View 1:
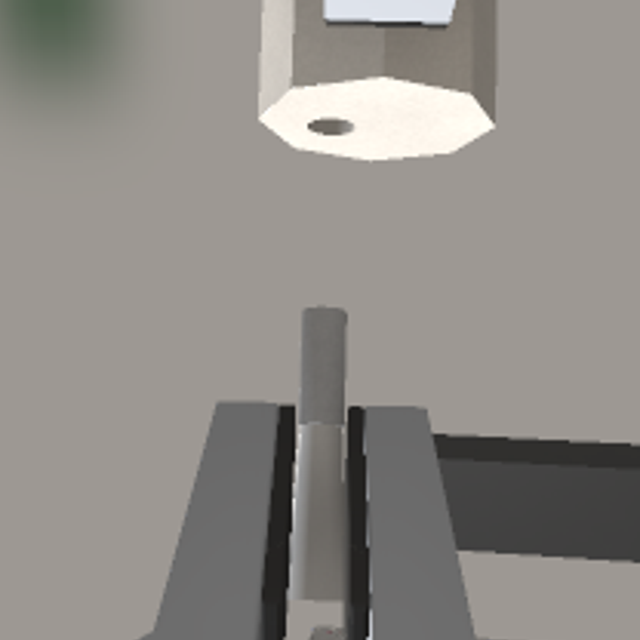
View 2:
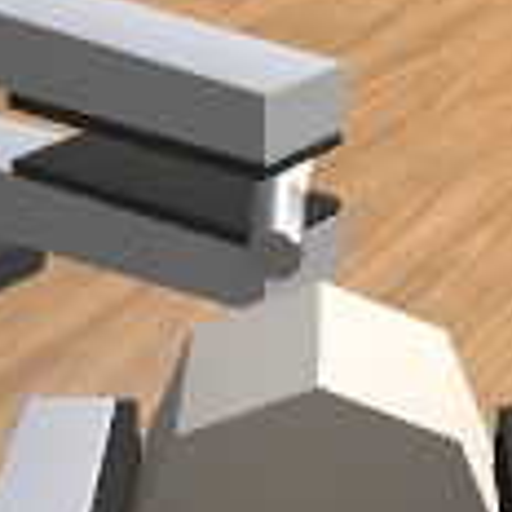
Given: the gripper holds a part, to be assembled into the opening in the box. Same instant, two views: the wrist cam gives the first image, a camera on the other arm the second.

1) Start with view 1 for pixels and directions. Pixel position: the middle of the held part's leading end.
(324, 311)

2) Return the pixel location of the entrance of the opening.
(331, 127)

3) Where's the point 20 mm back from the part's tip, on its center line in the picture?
(320, 456)

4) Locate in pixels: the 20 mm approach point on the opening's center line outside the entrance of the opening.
(327, 260)

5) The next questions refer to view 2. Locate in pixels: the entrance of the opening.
(341, 379)

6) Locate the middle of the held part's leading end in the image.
(275, 256)

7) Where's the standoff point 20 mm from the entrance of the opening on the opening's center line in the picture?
(340, 292)

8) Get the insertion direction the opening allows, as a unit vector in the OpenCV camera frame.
[0.00, 0.48, -0.88]

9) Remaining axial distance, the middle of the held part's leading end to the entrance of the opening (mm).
29 mm

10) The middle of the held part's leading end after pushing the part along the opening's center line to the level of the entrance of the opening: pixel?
(267, 376)

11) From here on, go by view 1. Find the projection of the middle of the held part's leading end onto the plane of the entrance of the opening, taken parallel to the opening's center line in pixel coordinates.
(330, 109)

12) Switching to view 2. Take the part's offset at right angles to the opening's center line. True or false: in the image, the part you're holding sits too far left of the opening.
True

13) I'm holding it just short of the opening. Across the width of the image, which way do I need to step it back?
To the right.
